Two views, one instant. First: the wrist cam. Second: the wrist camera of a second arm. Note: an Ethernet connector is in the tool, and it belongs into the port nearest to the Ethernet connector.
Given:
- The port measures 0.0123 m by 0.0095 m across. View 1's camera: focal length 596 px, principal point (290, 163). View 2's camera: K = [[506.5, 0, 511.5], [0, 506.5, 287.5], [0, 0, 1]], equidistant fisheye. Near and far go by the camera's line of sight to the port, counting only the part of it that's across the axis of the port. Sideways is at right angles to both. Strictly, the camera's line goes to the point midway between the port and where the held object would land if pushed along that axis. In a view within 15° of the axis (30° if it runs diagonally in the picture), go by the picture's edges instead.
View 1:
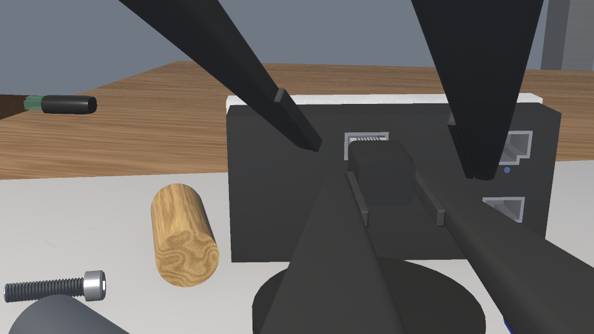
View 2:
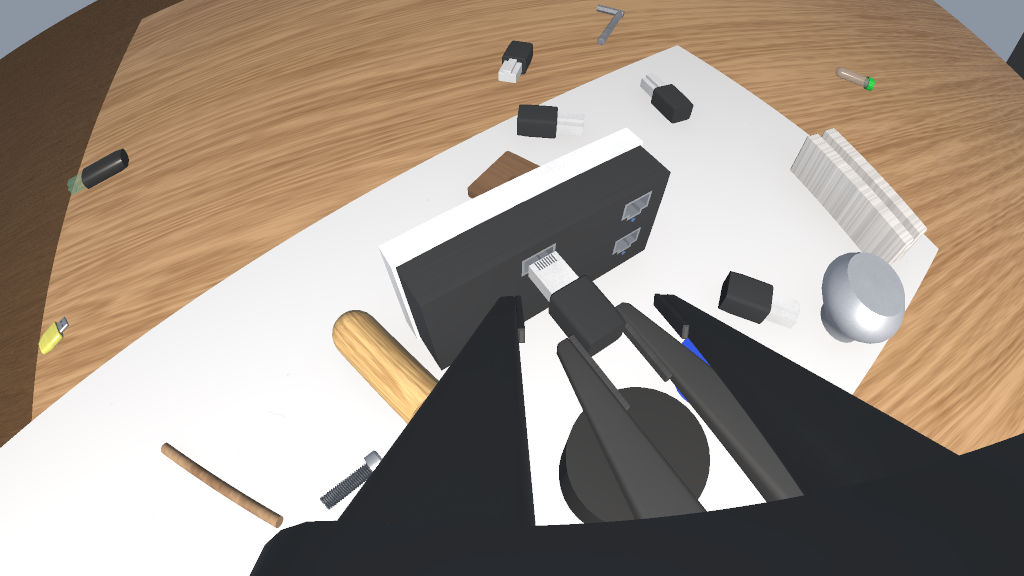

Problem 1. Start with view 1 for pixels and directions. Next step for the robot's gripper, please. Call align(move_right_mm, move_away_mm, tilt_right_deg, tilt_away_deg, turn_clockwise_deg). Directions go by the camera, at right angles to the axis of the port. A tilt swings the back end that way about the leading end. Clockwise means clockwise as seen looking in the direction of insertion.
align(-0.1, 0.1, 0, 0, 0)
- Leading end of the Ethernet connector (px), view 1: (367, 147)
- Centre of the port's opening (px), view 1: (366, 146)
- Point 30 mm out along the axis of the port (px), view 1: (381, 174)
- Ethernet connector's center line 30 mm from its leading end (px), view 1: (382, 176)
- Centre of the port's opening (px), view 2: (538, 259)
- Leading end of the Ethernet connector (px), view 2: (541, 263)
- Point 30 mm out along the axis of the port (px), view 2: (590, 321)
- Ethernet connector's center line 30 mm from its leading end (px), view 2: (593, 325)
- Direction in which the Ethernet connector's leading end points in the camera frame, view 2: [-0.55, -0.71, 0.44]
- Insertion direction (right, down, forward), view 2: [-0.55, -0.71, 0.44]
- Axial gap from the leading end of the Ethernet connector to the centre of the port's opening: 1.8 mm
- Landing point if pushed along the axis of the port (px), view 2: (538, 259)
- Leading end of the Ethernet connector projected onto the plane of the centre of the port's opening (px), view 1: (366, 145)
